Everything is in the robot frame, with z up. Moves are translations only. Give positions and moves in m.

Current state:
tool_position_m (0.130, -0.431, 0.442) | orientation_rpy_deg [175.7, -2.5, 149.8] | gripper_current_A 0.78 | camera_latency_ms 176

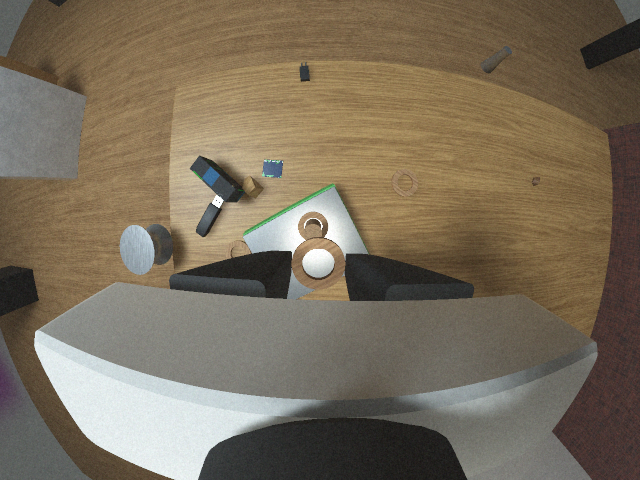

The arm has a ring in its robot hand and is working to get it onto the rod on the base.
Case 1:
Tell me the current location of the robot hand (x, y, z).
(0.130, -0.431, 0.442)
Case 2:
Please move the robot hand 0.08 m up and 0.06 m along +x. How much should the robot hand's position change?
(0.060, 0.000, 0.080)
